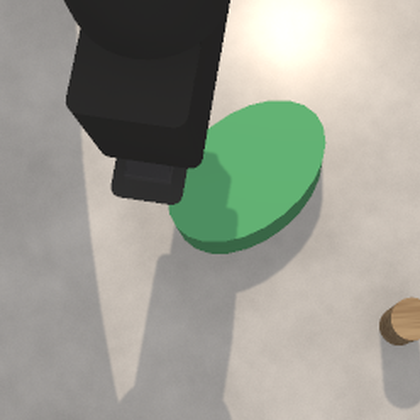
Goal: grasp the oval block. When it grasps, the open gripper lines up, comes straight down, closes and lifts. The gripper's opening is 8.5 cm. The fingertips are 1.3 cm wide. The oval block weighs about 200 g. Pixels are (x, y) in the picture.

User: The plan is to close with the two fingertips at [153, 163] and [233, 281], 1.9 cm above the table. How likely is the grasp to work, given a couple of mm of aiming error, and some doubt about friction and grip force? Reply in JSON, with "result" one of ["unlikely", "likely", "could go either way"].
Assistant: {"result": "could go either way"}
